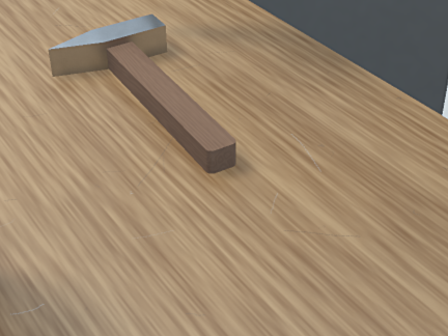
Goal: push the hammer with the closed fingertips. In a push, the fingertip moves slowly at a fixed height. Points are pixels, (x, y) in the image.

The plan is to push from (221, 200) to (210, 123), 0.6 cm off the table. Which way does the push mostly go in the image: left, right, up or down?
up

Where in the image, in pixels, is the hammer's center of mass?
(121, 49)

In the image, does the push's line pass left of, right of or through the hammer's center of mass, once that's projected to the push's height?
Right of it

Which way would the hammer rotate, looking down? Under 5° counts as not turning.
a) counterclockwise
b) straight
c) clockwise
a
